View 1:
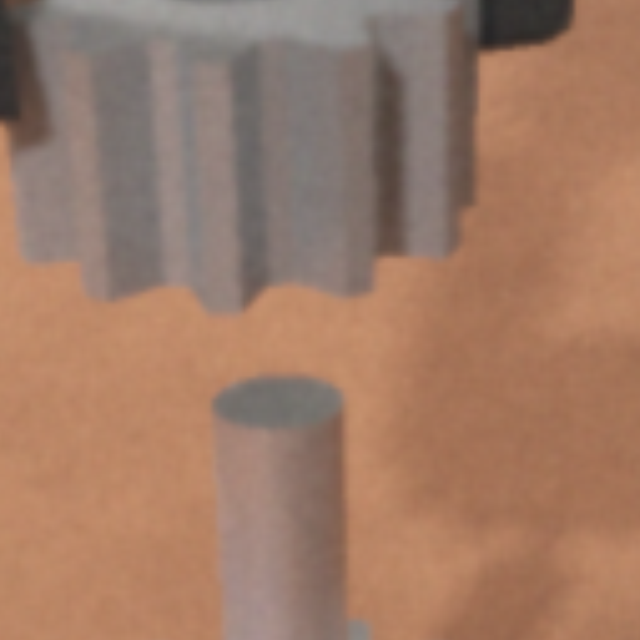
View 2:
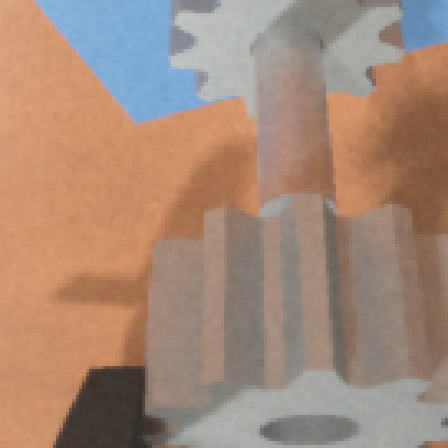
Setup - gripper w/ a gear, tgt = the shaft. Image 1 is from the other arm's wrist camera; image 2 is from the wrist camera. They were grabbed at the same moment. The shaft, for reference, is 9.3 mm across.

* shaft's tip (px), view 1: (278, 401)
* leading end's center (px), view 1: (244, 216)
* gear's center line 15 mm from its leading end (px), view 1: (234, 1)
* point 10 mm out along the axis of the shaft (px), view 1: (273, 264)
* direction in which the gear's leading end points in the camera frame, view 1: [0.06, 0.81, 0.58]
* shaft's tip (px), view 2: (298, 214)
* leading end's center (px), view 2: (302, 270)
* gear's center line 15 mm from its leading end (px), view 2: (309, 415)
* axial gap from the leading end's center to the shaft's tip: 11.0 mm
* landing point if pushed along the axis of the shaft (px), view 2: (296, 182)
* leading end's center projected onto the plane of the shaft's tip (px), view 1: (250, 363)
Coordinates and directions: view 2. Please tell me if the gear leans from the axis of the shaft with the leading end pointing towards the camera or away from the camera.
towards
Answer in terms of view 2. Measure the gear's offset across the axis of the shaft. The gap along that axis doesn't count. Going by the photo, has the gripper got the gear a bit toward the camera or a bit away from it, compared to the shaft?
A bit toward the camera, 7.0 mm.
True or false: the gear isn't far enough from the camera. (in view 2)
True
